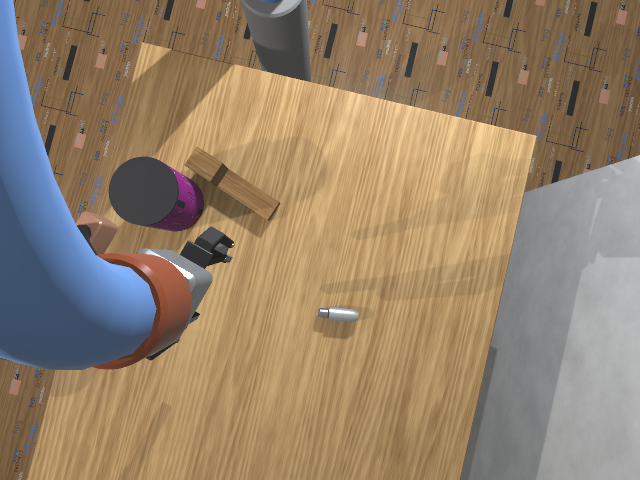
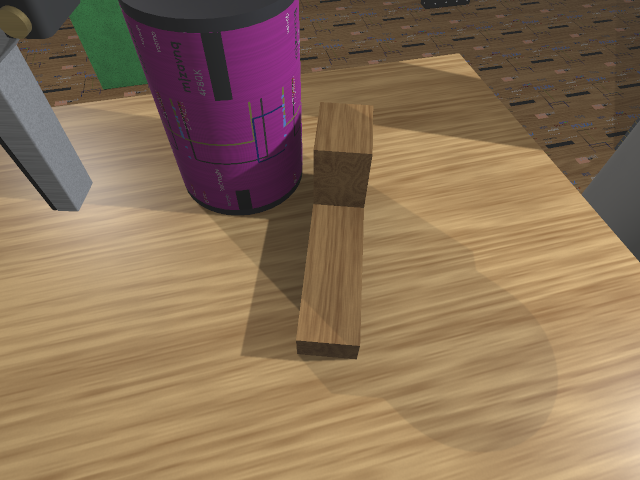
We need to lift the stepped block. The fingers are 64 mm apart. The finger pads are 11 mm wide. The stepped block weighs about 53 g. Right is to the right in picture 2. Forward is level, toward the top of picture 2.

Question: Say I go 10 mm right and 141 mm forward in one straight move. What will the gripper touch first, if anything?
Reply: The can
